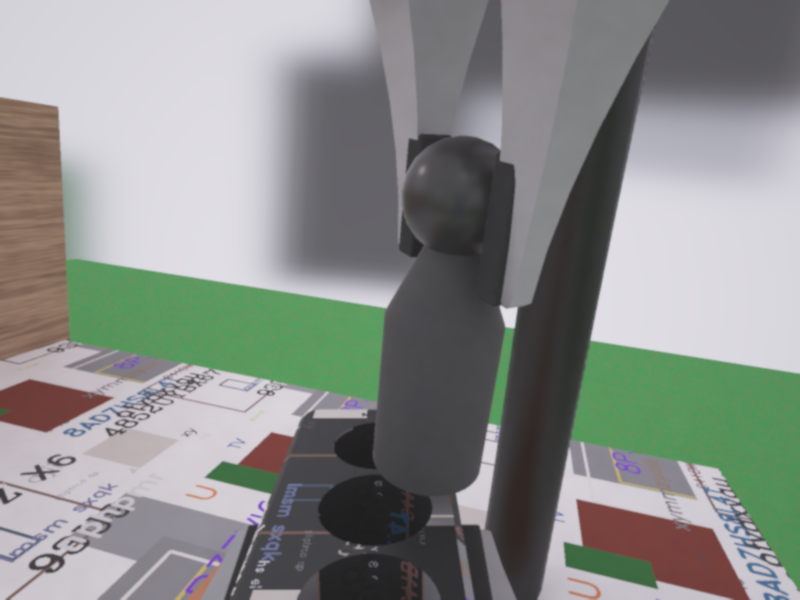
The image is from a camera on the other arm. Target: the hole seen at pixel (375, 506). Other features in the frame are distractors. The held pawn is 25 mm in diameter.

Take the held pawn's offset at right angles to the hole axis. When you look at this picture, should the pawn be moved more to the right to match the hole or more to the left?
left
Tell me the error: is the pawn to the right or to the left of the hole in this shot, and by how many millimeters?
To the right, 11.6 millimeters
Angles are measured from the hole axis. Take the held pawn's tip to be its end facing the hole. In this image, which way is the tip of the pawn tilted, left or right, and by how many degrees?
Left, 5 degrees
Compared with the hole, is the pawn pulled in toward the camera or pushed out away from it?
Pushed out
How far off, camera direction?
7.4 mm too far from the camera.
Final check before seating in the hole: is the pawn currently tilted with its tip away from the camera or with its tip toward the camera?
It is tilted with its tip 8° away from the camera.
